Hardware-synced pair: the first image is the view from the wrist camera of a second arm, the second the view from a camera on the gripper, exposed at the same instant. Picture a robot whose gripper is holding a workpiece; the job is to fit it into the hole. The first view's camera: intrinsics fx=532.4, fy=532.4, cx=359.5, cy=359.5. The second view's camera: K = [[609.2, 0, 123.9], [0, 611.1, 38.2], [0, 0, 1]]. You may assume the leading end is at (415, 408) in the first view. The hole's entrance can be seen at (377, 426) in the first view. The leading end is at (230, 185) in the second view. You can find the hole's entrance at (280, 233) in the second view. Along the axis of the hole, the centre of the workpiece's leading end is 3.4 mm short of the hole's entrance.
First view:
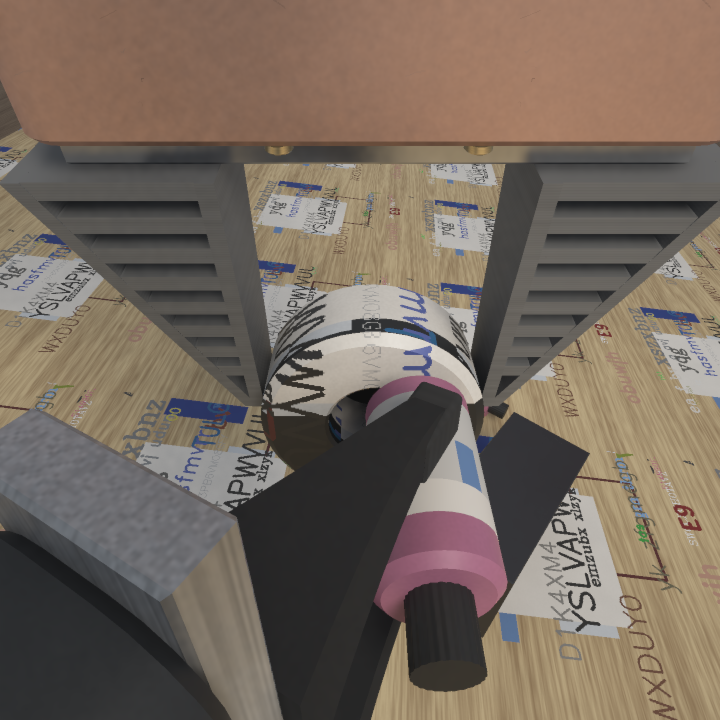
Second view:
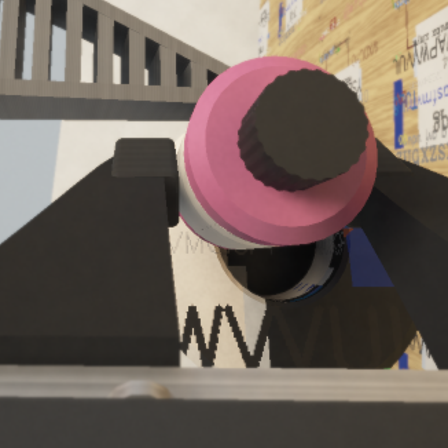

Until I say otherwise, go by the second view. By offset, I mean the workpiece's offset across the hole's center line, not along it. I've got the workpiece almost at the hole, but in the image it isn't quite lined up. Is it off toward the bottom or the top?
top

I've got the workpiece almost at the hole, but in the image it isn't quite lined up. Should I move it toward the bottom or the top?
bottom

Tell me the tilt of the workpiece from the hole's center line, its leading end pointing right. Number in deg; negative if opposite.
-1

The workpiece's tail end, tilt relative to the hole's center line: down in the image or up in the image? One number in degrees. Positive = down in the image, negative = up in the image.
0
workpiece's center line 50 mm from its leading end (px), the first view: (441, 618)
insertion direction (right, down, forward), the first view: [0.00, -0.61, 0.79]
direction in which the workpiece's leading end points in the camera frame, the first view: [0.00, -0.63, 0.78]
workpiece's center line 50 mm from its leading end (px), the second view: (291, 138)
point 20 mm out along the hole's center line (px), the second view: (306, 229)
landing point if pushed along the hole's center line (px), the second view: (228, 187)
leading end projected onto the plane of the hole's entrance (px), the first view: (414, 398)
